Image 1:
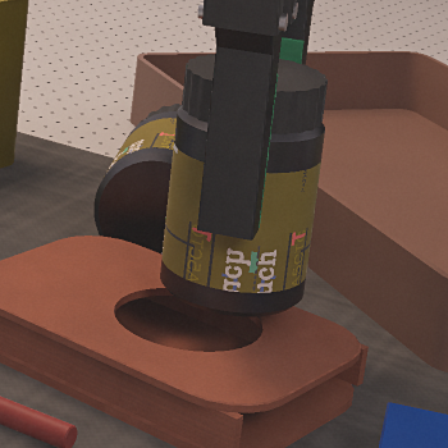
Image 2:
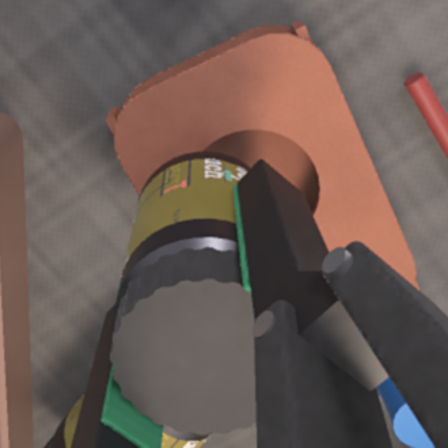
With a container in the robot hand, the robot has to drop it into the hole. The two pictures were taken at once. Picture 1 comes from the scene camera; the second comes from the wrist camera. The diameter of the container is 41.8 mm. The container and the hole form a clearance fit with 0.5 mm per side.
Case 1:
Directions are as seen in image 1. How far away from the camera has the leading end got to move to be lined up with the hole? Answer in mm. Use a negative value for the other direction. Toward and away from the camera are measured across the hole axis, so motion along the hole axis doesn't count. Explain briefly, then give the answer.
Image 1: leading end at (230, 290), hole at (188, 318)
Image 2: leading end at (204, 210), hole at (252, 192)
Let g be the gap along the axis, d the offset away from image 1's camera, and s the offset to the right in image 1
s ≈ 11.0 mm
In image 1 it looks 9.9 mm out along the axis: 0.92 g + 0.4 d - 0.01 s = 9.9
In image 2 it looks -15.6 mm across the axis (right is positive): -0.68 d - 0.74 s = -15.6
Solving: g = 6.1 mm, d = 11.0 mm
So: -11.0
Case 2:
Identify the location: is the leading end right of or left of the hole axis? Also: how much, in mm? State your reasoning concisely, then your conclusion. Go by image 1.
Leading end at (230, 290), hole at (188, 318)
Gap along the axis ≈ 6.0 mm
Pushed straight in, it lands at (228, 308)
Its miss has a component of 38.5 px right
Scale that way ≈ 3.48 px/mm
Offset = 38.5 / 3.48 = 11.1 mm
So: Right, 11.1 mm
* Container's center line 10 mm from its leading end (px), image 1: (234, 257)
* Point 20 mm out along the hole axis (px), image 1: (196, 253)
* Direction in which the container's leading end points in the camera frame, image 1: [-0.08, 0.96, 0.26]
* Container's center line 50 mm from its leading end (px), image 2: (205, 312)
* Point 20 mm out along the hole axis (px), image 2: (257, 222)
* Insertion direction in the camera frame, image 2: [0.03, -0.31, 0.95]
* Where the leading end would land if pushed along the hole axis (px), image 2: (204, 202)
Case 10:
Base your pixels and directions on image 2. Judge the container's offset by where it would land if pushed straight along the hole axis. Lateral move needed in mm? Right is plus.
15.5 mm
